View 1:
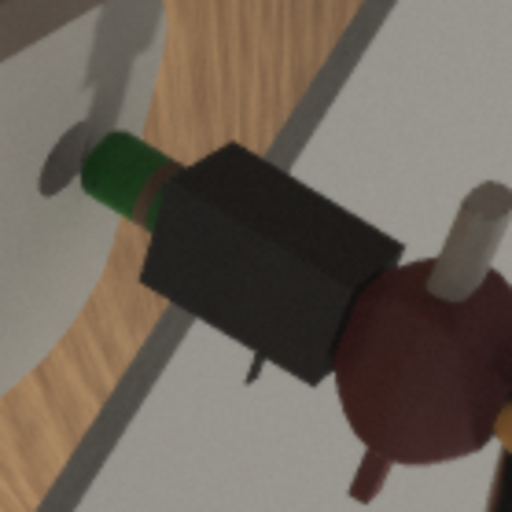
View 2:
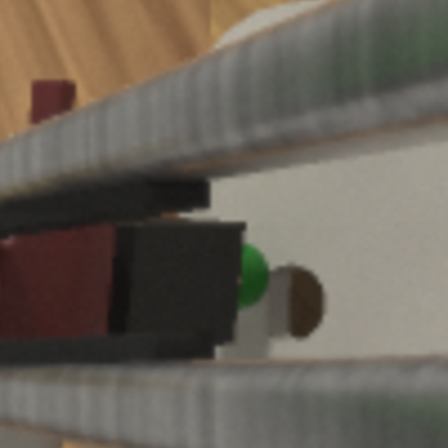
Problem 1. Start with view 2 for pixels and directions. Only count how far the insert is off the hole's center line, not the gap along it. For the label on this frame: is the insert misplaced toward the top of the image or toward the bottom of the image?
Top
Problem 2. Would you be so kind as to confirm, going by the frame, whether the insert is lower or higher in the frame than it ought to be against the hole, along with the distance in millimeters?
Higher, 2.5 mm
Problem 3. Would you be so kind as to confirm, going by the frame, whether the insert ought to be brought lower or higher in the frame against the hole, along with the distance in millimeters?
Lower, 2.5 mm
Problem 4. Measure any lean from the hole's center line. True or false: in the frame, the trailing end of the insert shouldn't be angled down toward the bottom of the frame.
True
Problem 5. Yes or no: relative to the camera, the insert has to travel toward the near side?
Yes
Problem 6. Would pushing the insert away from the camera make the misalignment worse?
Yes
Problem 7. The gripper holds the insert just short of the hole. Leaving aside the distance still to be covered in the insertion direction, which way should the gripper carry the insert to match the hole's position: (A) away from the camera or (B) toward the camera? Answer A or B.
B
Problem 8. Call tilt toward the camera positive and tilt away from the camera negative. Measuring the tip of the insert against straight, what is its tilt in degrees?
-3°
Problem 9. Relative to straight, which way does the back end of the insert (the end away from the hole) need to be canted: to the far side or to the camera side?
Far side
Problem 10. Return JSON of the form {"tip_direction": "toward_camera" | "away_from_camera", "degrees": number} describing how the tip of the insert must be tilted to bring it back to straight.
{"tip_direction": "toward_camera", "degrees": 3}
